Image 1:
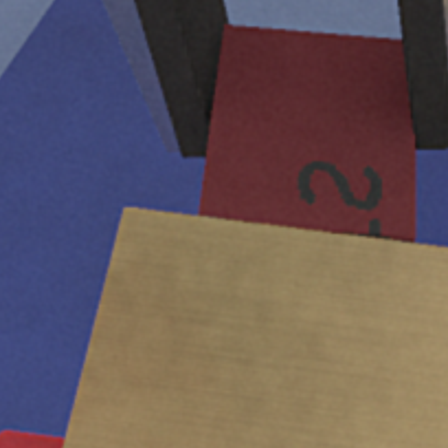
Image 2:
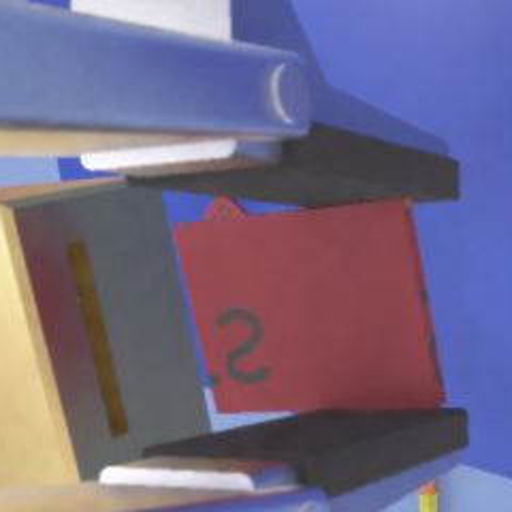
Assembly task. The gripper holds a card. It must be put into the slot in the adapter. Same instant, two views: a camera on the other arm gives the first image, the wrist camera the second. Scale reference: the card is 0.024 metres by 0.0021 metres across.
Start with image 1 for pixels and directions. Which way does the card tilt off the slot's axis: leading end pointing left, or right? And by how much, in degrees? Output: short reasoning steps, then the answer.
Leading end at [306, 234]
30 mm back along its center line: [318, 48]
If it were straight, that would be at [328, 51]
The difference has a component of 10.8 px left
At about 7.97 px/mm, that's 10.8 / 7.97 = 1.4 mm
Its tail end leans asin(1.4 / 30) = 3° that way, so its leading end points right
Answer: 3 degrees right
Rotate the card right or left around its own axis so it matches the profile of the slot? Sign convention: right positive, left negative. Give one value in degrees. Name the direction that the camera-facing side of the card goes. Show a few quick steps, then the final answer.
Across its leading end, its midline runs from [197, 224] to [415, 243]
Matched to the slot, that would run from [197, 224] to [414, 244]
So it's rolled about 0°
Answer: 0
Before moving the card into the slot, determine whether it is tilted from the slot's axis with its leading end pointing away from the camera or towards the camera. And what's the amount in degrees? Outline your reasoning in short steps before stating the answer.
Leading end at [306, 234]
30 mm back along its center line: [318, 48]
If it were straight, that would be at [328, 51]
The difference has a component of 2.8 px towards the camera
At about 6.01 px/mm, that's 2.8 / 6.01 = 0.5 mm
Its tail end leans asin(0.5 / 30) = 1° that way, so its leading end points away from the camera
Answer: 1 degree away
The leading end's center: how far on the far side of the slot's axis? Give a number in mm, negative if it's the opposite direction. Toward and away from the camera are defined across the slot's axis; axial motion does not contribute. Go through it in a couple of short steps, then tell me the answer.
Image 1: leading end at [306, 234], slot at [309, 279]
Image 2: leading end at [199, 320], slot at [98, 341]
Let g be the gap along the axis, d the offset away from image 1's camera, and s the offset to the right in image 1
s ≈ -0.9 mm
In image 1 it looks 4.9 mm out along the axis: 0.79 g - 0.62 d = 4.9
In image 2 it looks 11.5 mm out along the axis: 0.71 g + 0.68 d + 0.19 s = 11.5
Solving: g = 10.8 mm, d = 5.9 mm
Answer: 5.9
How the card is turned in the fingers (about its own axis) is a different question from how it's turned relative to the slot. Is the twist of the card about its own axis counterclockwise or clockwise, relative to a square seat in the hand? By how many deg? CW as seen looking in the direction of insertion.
13 degrees counterclockwise
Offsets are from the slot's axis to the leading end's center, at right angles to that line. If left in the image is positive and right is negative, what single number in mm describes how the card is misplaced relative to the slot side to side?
+0.9 mm
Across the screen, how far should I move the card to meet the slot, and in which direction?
0.9 mm to the right
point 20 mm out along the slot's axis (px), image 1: [326, 138]
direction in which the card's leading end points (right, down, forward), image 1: [-0.08, 0.75, -0.66]
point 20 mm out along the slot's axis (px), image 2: [232, 339]
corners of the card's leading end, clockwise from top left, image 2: [170, 226], [181, 223], [226, 408], [215, 413]
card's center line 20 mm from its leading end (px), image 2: [335, 310]
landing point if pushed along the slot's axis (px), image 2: [130, 321]
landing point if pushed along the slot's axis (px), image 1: [296, 313]
